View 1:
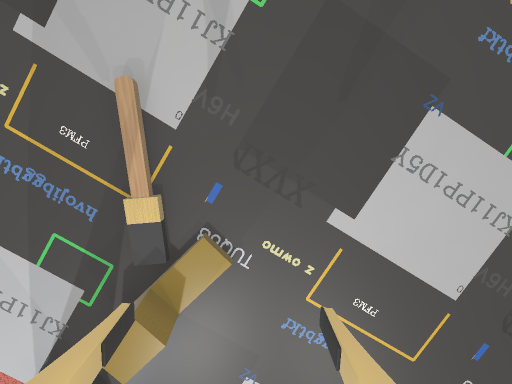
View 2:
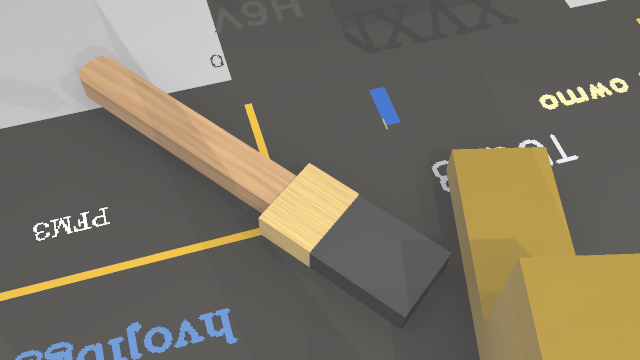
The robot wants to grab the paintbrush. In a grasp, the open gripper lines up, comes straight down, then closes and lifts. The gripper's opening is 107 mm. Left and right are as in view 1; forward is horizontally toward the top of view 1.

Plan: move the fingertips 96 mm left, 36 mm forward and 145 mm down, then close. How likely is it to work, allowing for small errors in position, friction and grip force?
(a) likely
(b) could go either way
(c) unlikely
a

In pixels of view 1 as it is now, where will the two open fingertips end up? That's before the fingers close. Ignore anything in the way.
(92, 201) and (197, 204)

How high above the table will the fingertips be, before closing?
6 mm

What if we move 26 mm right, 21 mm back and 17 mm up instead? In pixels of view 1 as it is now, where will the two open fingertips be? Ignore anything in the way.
(175, 366) and (374, 369)

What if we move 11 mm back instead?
(135, 329) and (319, 332)

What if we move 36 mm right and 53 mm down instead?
(210, 271) and (351, 275)

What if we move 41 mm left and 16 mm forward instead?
(59, 286) and (249, 291)
